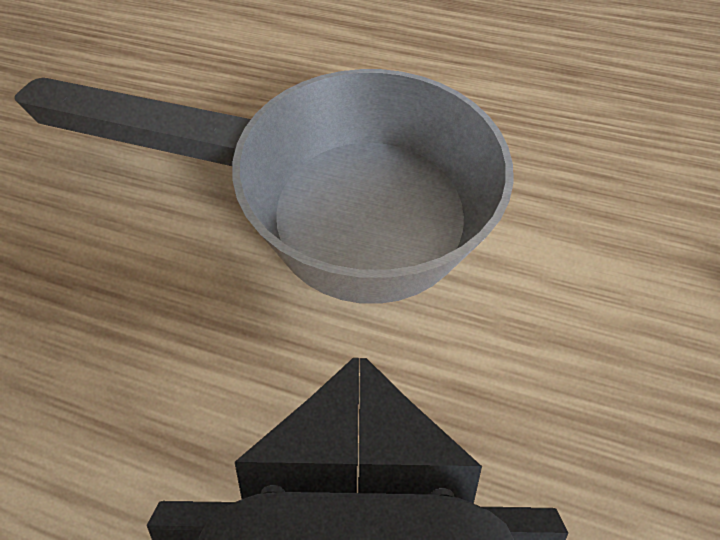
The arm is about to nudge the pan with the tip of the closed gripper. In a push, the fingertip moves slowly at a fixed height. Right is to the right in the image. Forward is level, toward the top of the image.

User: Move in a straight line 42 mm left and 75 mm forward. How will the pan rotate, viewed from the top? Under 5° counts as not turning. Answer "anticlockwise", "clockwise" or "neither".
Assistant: clockwise

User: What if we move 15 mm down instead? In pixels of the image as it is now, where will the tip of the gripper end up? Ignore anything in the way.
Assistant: [359, 379]

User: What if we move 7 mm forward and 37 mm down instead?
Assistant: [359, 372]

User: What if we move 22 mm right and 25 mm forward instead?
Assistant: [414, 308]
